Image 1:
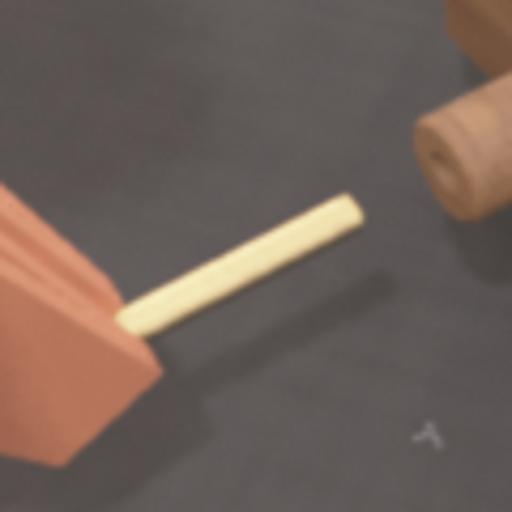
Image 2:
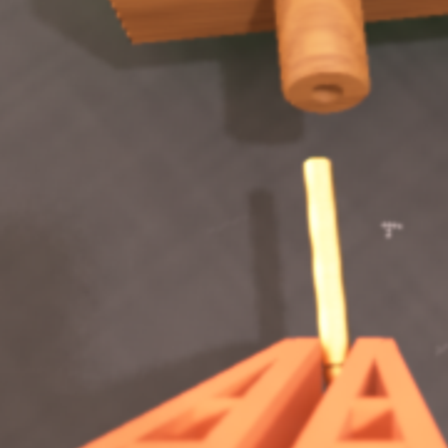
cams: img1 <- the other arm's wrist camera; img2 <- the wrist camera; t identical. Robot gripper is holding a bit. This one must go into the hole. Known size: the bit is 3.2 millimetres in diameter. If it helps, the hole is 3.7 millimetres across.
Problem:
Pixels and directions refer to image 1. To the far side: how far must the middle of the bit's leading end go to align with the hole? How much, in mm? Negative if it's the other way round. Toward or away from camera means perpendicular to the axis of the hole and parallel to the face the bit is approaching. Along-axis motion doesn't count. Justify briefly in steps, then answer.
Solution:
Image 1: leading end at (355, 212), hole at (444, 172)
Image 2: leading end at (317, 163), hole at (327, 93)
Let g be the gap along the axis, d the offset away from image 1's camera, and s the offset downward in image 1
s ≈ -0.5 mm
In image 1 it looks 7.8 mm out along the axis: 0.93 g + 0.36 d = 7.8
In image 2 it looks -1.8 mm across the axis (right is positive): -0.58 d + 0.82 s = -1.8
Solving: g = 7.5 mm, d = 2.4 mm
Answer: -2.4
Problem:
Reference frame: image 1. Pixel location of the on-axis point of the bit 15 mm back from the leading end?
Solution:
(193, 296)
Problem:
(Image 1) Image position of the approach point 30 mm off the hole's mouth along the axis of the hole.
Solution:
(116, 343)
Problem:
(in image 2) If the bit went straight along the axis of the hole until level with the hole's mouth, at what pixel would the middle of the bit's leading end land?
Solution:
(311, 101)
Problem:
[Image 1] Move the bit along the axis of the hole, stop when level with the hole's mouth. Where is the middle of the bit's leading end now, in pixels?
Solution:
(432, 172)
